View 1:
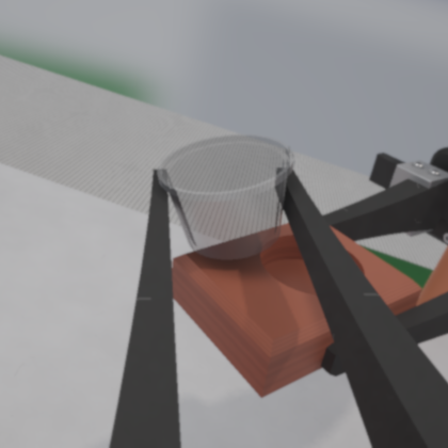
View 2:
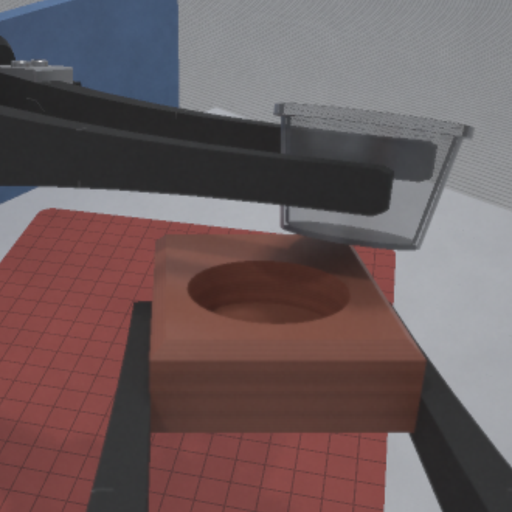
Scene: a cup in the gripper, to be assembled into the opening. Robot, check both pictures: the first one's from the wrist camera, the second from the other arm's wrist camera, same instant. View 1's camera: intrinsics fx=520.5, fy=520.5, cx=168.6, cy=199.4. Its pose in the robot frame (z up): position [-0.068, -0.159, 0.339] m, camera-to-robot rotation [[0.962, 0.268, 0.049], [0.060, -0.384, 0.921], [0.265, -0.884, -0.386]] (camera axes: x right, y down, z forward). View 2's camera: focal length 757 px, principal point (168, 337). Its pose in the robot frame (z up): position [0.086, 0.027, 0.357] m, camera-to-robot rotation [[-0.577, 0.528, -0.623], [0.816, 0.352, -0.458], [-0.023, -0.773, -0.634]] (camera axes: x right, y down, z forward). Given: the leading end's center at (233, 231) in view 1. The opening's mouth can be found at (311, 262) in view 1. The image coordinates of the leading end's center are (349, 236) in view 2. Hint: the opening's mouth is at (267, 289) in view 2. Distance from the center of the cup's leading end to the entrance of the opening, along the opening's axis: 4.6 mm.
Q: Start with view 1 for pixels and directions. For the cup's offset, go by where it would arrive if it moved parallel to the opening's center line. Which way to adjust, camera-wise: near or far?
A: Near.

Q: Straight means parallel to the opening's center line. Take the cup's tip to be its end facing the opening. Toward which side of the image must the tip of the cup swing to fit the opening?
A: Left

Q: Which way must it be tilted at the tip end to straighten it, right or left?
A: left
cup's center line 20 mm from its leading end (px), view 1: (225, 171)
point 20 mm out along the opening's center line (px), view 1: (326, 202)
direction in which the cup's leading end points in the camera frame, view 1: [0.16, 0.87, 0.47]
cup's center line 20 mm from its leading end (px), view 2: (368, 133)
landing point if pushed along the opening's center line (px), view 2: (346, 258)
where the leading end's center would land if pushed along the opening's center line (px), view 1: (231, 244)

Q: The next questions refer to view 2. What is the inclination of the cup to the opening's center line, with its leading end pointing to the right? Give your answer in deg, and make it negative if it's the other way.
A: -5
